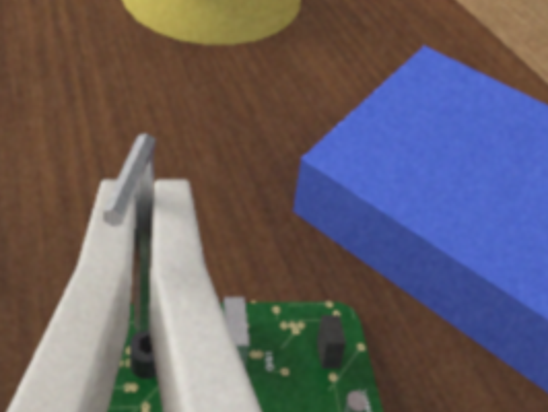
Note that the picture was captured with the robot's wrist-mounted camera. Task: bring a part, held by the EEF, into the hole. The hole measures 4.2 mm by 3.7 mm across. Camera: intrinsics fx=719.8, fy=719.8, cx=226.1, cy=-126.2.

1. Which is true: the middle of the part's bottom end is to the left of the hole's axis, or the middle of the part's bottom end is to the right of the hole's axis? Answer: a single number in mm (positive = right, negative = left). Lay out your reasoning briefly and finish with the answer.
Bottom at (142, 324), hole at (147, 344)
Gap along the axis ≈ 6.0 mm
Pushed straight in, it lands at (141, 344)
Its miss has a component of 5.6 px left
Scale that way ≈ 4.78 px/mm
Offset = 5.6 / 4.78 = 1.2 mm
Final answer: -1.2
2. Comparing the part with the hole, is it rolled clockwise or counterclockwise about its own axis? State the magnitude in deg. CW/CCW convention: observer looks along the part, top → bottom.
Clockwise, 16°
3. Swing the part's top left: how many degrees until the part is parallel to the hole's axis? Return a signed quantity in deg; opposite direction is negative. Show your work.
Bottom at (142, 324)
30 mm back along its center line: (143, 215)
If it were straight, that would be at (148, 217)
The difference has a component of 4.9 px left
At about 5.25 px/mm, that's 4.9 / 5.25 = 0.9 mm
Its top leans asin(0.9 / 30) = 2° that way, so its bottom points right
Final answer: -2
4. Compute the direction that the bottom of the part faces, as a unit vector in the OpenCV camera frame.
[-0.05, 0.93, 0.37]
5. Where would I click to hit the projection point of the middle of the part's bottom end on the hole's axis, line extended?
(148, 325)
